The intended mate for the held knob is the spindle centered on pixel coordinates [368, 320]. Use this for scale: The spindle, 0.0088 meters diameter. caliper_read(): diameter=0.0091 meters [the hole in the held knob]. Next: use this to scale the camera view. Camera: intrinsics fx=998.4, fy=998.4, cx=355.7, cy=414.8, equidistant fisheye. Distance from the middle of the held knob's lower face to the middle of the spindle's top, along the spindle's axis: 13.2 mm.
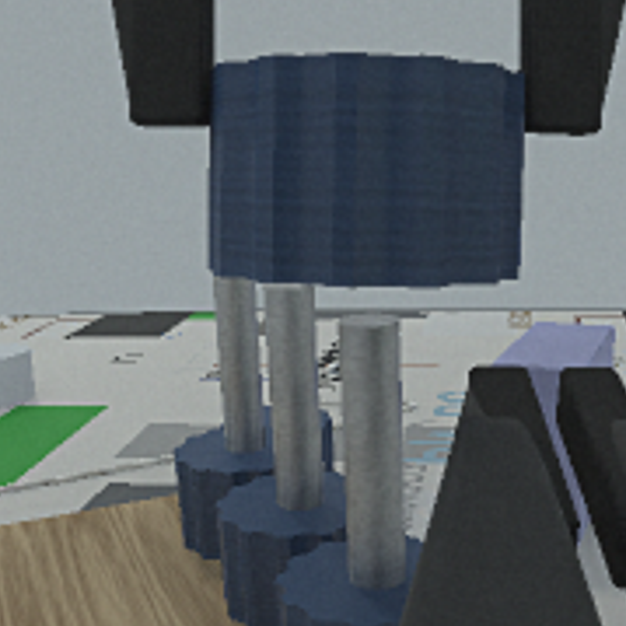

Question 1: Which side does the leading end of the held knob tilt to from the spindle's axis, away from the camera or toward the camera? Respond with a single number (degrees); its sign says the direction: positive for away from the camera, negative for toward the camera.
-4

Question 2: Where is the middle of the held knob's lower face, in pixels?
[363, 271]

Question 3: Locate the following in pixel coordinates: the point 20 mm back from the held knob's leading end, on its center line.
[367, 75]

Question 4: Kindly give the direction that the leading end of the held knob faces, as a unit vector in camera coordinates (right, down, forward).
[-0.02, 0.97, 0.24]
